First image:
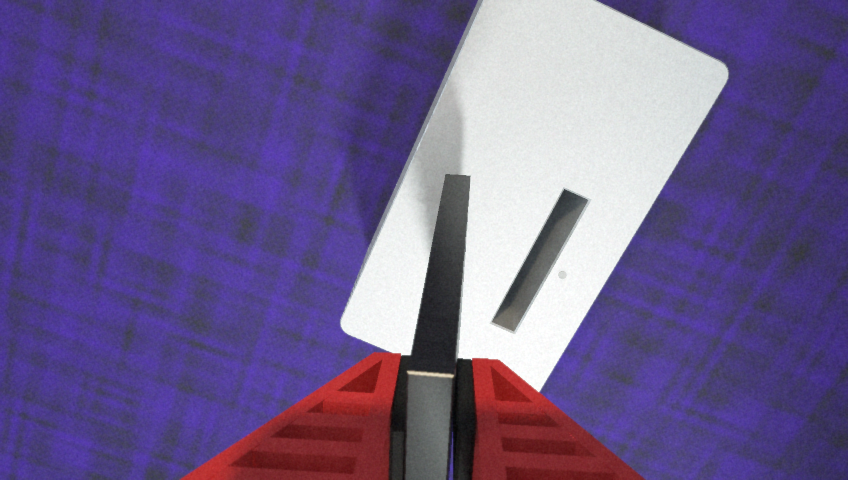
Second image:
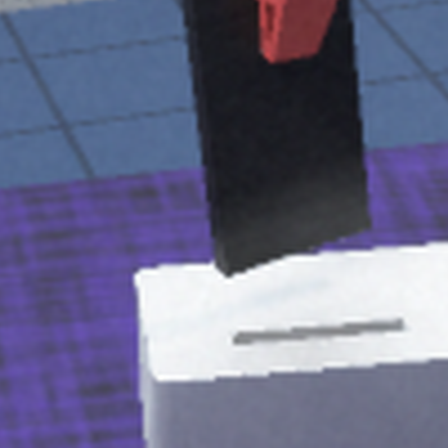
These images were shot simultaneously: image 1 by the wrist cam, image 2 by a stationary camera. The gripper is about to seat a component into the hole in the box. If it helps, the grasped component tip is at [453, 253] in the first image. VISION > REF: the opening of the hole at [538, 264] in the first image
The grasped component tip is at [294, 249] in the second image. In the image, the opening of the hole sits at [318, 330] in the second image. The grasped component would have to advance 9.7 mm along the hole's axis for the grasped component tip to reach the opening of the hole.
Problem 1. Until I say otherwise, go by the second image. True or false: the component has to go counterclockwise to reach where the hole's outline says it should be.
False.
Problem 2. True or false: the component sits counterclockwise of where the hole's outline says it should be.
True.
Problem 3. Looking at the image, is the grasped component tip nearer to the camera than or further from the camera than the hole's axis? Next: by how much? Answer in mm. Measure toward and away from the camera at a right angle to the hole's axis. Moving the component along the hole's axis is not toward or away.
further, 20.4 mm
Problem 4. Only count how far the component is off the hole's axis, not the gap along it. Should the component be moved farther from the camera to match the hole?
No
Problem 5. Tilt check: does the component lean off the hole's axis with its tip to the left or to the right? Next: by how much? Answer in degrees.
right, 4.5 degrees
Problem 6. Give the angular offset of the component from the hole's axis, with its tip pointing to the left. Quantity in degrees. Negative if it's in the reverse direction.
-4.5
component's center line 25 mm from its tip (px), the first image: [446, 310]
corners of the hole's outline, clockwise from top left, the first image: [564, 189], [588, 200], [514, 332], [491, 322]
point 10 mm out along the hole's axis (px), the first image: [543, 281]
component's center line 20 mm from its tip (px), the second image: [285, 167]
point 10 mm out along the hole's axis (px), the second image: [318, 289]
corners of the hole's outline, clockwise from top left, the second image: [231, 331], [402, 316], [407, 329], [234, 344]
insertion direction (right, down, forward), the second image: [0.05, 0.84, 0.54]
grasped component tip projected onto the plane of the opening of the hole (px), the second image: [295, 288]
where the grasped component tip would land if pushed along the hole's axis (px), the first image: [454, 238]
